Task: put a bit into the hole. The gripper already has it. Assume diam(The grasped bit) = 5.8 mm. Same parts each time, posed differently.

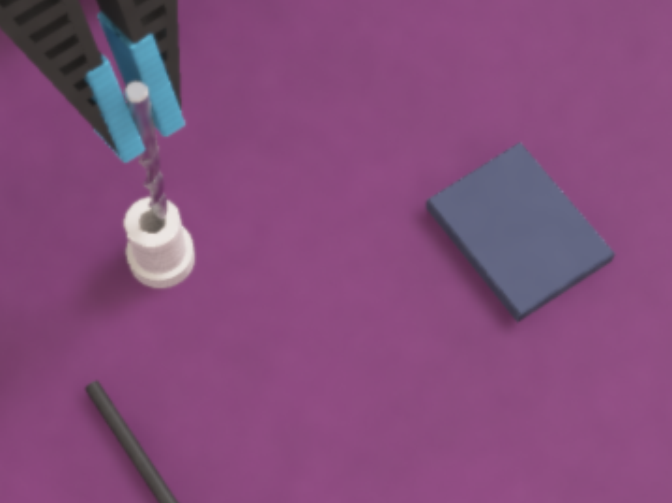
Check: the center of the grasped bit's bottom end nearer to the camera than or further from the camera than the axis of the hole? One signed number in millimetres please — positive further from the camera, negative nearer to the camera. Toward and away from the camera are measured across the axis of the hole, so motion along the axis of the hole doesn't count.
0.9

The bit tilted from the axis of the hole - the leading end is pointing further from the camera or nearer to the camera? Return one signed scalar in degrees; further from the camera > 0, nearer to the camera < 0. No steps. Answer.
4

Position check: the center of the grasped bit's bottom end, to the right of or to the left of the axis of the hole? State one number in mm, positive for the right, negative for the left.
2.6
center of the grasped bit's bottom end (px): [158, 211]
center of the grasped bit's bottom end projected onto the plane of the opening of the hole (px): [160, 216]
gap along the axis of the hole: 3.1 mm

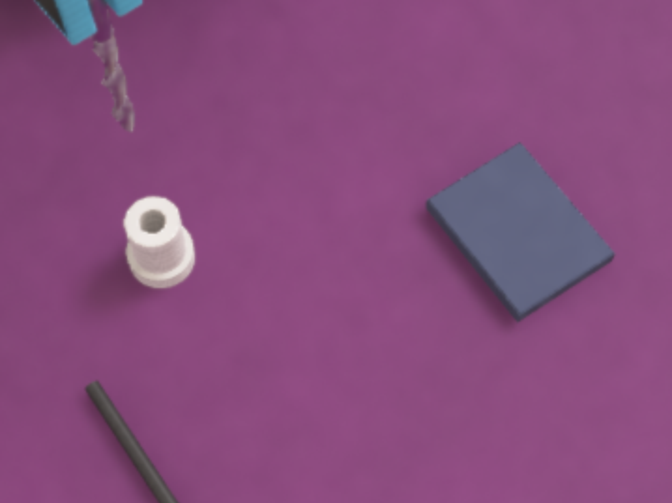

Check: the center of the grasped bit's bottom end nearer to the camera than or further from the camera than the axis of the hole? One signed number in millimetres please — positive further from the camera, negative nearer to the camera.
0.0

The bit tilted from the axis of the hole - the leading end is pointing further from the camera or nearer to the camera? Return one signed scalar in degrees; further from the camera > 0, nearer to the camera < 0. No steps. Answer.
0

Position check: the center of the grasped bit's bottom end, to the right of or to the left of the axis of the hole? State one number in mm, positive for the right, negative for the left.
0.0
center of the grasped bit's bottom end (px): [125, 123]
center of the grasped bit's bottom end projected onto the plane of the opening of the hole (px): [152, 221]
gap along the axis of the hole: 54.8 mm

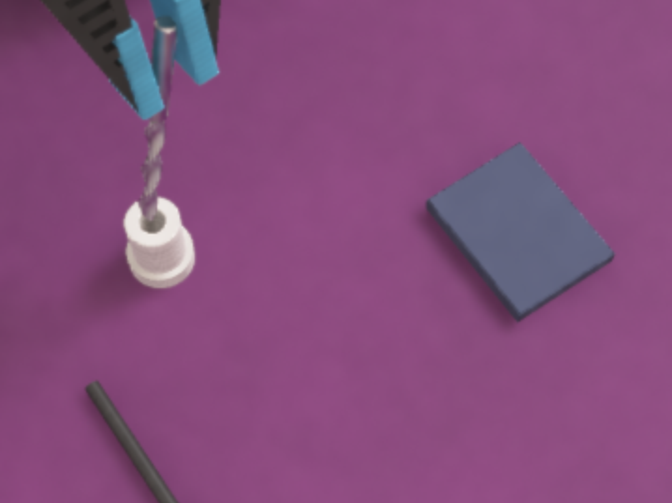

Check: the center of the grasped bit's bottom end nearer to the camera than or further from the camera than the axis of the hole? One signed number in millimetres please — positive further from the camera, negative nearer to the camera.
-2.2

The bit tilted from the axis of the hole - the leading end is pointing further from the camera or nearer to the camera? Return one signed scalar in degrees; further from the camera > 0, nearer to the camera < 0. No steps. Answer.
-10

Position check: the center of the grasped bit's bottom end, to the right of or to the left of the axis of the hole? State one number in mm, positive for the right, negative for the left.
-0.9
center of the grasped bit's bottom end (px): [146, 213]
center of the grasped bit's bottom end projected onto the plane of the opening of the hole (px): [150, 228]
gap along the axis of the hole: 9.6 mm
